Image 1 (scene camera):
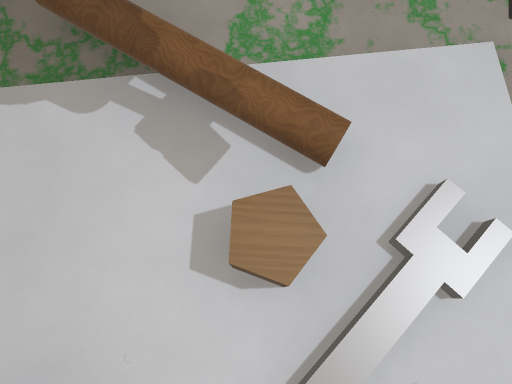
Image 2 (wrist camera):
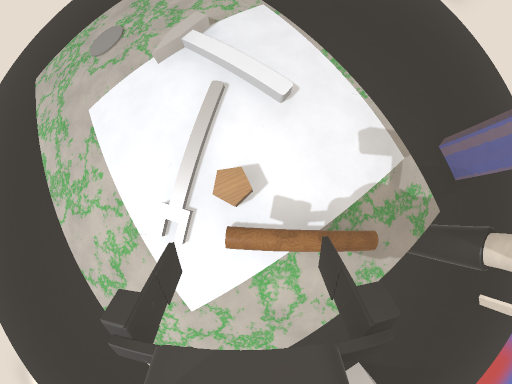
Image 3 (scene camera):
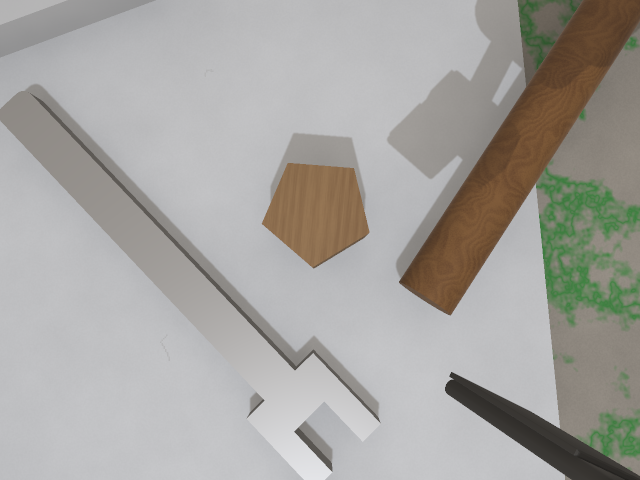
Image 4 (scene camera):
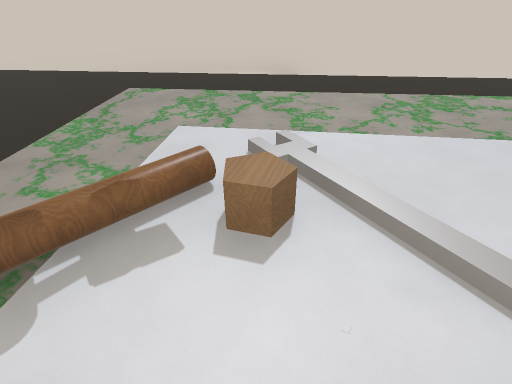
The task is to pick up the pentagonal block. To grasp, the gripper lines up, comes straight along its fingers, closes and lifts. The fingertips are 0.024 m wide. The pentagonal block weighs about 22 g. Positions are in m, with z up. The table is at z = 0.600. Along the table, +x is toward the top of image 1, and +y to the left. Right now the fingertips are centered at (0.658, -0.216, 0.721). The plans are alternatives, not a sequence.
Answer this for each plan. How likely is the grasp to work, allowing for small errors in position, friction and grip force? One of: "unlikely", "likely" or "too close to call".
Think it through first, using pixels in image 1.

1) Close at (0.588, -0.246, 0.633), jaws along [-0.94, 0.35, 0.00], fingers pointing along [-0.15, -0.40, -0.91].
Open fingertips: (334, 373) and (397, 163)
Their height above the table: 0.033 m
Way in: clear.
Between the pads: nothing. They close 0.005 m to the side of it.
Answer: unlikely

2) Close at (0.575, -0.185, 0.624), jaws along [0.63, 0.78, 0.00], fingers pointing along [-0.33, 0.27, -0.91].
Open fingertips: (138, 229) and (302, 368)
Their height above the table: 0.024 m
Way in: clear.
The fingers overlap it by 0.014 m from their tips.
They meet a corner or a slope.
That's too steep for friction to hold.
Answer: unlikely
